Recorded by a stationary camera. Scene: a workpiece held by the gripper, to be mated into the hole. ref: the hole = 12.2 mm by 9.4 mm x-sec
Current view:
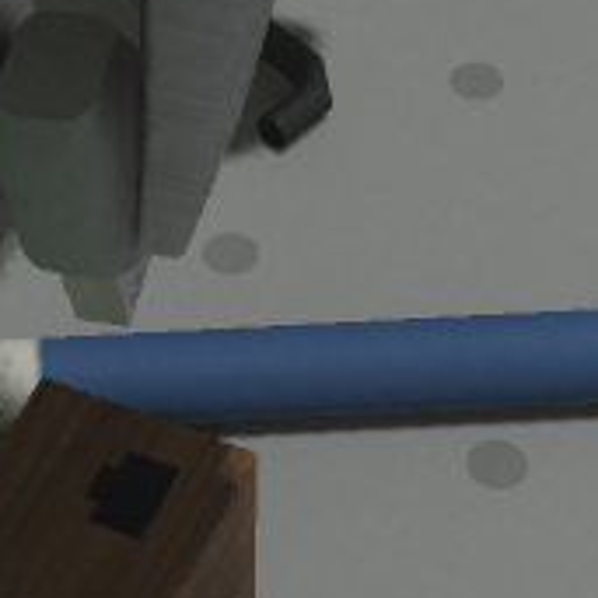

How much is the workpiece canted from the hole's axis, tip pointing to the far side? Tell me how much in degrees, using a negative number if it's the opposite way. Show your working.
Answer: If it were straight, the workpiece would be seen about 41° from end-on
It's seen about 34° from end-on
Its top leans 41 - 34 = 7° to the near side, so its tip points to the far side
Answer: +7

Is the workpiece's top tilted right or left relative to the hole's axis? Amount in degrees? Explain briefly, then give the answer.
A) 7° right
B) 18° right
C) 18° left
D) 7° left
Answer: Tip at (116, 283)
30 mm back along its center line: (73, 130)
If it were straight, that would be at (106, 100)
The difference has a component of 34.1 px left
At about 9.31 px/mm, that's 34.1 / 9.31 = 3.7 mm
Its top leans asin(3.7 / 30) = 7° that way, so its tip points right
Answer: D

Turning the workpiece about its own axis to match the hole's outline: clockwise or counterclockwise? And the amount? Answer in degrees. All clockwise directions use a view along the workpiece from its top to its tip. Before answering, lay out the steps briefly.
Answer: Across its tip, its midline runs from (80, 277) to (151, 288)
Matched to the hole, that would run from (82, 272) to (149, 293)
So it's rolled about 9° counterclockwise
Answer: clockwise, 9°
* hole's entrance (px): (134, 494)
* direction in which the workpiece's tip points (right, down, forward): [0.16, 0.52, 0.84]
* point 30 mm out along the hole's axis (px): (127, 351)
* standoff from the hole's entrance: 43.8 mm
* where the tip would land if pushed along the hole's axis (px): (127, 499)
